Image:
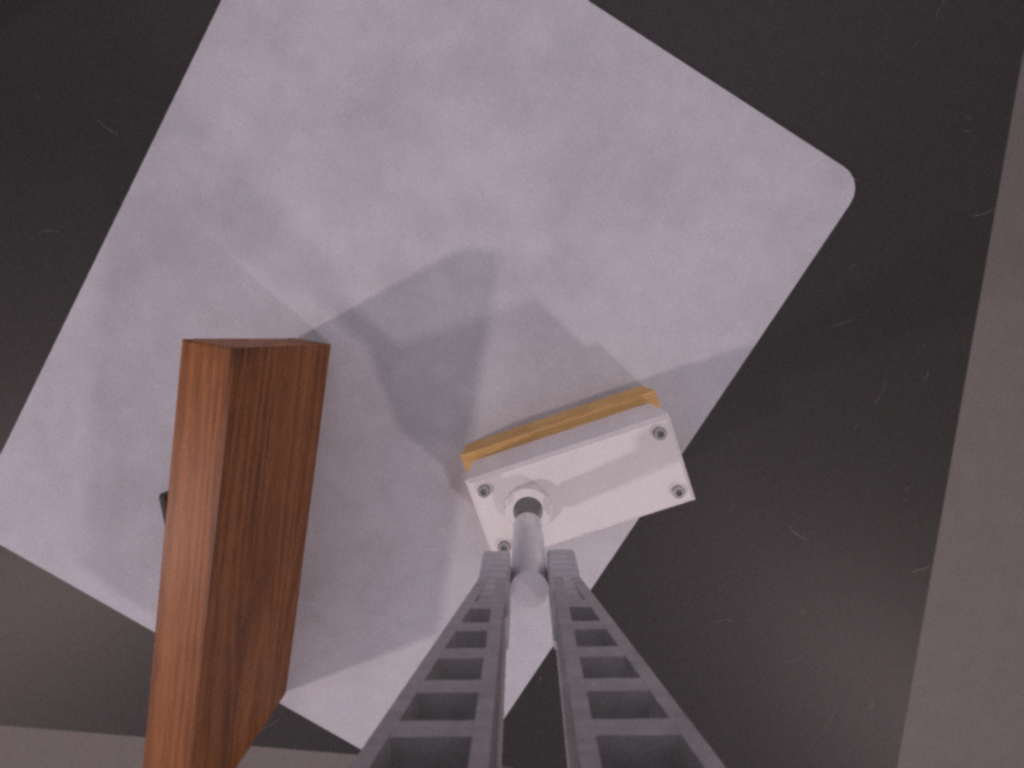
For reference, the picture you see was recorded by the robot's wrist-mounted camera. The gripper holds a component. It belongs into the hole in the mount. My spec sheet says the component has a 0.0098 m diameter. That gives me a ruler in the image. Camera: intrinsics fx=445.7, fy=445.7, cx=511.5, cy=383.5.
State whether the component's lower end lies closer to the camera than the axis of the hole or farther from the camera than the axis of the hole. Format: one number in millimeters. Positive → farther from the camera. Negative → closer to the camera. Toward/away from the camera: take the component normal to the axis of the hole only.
+1.8
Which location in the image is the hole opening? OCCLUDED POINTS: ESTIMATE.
(528, 511)
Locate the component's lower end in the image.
(527, 526)
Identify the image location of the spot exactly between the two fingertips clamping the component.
(528, 569)
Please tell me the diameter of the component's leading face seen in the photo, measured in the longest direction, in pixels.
29 px
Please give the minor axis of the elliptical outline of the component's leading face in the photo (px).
28 px
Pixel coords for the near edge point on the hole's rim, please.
(527, 496)
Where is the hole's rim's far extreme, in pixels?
(528, 525)
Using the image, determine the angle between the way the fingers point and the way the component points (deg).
0°
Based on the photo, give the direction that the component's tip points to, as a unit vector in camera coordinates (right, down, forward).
[0.02, -0.10, 0.99]
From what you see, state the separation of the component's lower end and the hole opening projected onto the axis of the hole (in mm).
8.6 mm
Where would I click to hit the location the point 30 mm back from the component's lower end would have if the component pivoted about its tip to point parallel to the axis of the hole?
(529, 573)
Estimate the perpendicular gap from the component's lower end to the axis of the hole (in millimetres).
1.8 mm
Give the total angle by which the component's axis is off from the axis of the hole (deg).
0°
